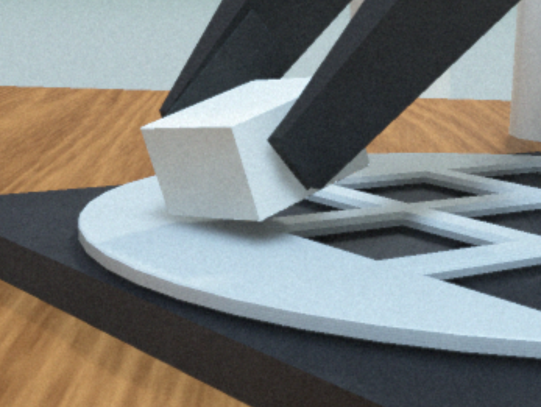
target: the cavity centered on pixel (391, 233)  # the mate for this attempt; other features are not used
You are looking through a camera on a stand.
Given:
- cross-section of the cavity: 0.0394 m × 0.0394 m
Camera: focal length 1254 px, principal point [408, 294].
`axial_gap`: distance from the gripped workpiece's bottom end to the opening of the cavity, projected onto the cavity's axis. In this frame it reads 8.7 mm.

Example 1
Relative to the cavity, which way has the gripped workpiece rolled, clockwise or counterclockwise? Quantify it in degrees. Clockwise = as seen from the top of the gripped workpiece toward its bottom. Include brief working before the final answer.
Across its bottom, its midline runs from [212, 218] to [321, 164]
Matched to the cavity, that would run from [208, 217] to [326, 164]
So it's rolled about 6° counterclockwise
=> 6° counterclockwise

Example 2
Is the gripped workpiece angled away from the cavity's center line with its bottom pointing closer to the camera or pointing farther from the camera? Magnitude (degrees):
6° farther

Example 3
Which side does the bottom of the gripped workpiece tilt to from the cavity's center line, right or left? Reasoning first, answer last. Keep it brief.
Bottom at [269, 190]
20 mm back along its center line: [244, 109]
If it were straight, that would be at [270, 105]
The difference has a component of 24.9 px left
At about 4.35 px/mm, that's 24.9 / 4.35 = 5.7 mm
Its top leans asin(5.7 / 20) = 17° that way, so its bottom points right
=> Right

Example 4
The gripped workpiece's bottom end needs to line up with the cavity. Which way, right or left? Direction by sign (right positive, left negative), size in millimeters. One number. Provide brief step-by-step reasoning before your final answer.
Bottom at [269, 190], cavity at [391, 233]
Gap along the axis ≈ 8.7 mm
Pushed straight in, it lands at [268, 226]
Its miss has a component of 123.0 px left
Scale that way ≈ 4.24 px/mm
Offset = 123.0 / 4.24 = 29.0 mm
=> 29.0

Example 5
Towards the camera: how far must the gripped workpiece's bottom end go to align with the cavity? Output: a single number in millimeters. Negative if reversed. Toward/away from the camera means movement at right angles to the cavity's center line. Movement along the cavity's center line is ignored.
4.8

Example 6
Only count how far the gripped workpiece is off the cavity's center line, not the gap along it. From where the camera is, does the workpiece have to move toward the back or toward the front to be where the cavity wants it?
front

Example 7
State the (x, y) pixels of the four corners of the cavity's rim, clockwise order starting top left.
[274, 227], [403, 212], [510, 240], [378, 258]

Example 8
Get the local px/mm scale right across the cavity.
4.2

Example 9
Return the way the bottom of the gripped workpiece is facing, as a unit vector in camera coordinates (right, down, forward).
[0.24, 0.90, 0.35]

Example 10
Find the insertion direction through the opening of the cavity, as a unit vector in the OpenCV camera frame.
[-0.04, 0.97, 0.24]

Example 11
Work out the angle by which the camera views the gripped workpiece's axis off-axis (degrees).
76

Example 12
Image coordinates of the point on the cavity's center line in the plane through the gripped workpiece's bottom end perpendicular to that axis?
[393, 197]

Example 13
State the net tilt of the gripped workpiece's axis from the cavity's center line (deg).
18
